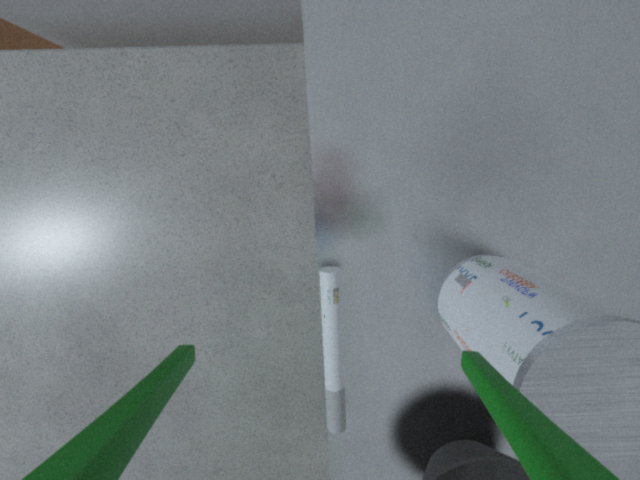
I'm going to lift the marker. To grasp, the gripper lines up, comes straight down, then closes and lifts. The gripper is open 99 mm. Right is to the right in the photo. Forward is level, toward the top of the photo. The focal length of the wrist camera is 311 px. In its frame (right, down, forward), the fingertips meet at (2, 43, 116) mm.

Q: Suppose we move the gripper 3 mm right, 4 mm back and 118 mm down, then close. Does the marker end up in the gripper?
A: No
